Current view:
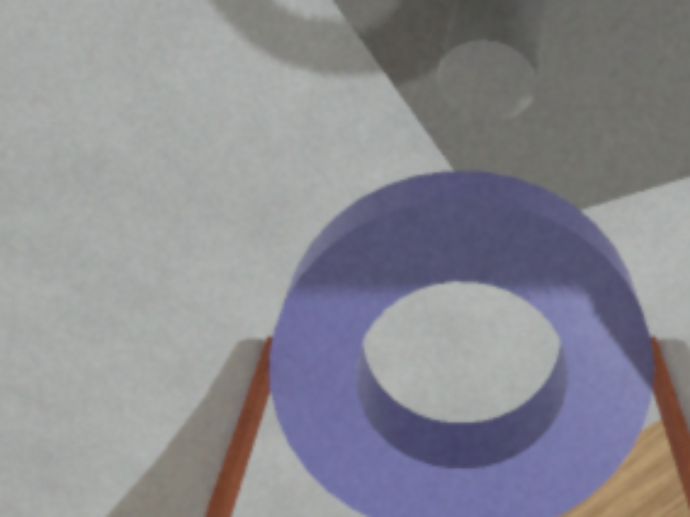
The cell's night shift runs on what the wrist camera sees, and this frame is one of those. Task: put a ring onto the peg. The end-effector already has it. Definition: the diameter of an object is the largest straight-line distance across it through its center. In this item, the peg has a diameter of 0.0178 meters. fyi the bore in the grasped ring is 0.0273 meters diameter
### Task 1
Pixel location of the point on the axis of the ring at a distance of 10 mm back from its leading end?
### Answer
[461, 377]
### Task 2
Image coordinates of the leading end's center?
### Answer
[461, 336]
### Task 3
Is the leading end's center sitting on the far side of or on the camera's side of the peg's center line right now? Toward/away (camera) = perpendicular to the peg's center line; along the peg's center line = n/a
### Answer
far side
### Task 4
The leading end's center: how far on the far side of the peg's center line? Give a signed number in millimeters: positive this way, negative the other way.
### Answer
+4
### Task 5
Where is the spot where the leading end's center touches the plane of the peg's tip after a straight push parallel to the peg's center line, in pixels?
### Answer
[499, 101]
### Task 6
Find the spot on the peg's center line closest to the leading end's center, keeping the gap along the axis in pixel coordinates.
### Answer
[443, 314]
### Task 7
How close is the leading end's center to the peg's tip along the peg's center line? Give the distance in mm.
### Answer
53 mm
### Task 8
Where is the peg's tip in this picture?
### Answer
[486, 81]
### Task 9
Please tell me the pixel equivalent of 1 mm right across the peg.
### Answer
5.7
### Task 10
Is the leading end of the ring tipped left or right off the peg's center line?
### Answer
left
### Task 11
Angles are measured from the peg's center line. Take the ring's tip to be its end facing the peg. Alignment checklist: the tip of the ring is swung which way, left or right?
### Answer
left
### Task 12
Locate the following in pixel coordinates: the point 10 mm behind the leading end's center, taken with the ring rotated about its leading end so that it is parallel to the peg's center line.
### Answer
[451, 398]
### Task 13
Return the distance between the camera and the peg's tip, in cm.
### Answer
18.1 cm
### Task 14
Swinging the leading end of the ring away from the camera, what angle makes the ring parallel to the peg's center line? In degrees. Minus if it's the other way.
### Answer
-21
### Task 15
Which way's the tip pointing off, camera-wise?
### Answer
Away from the camera.
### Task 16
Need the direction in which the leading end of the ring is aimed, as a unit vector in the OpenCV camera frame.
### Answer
[0.00, -0.27, 0.96]
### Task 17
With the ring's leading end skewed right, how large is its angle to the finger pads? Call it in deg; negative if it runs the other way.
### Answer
0
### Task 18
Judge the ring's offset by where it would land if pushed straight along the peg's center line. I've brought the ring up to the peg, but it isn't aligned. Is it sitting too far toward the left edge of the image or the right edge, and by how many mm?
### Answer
The right edge, 3 mm
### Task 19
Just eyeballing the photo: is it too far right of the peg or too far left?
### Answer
It's too far right.
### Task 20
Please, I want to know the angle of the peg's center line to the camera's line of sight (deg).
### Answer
37
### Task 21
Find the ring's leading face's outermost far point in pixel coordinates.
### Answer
[440, 487]
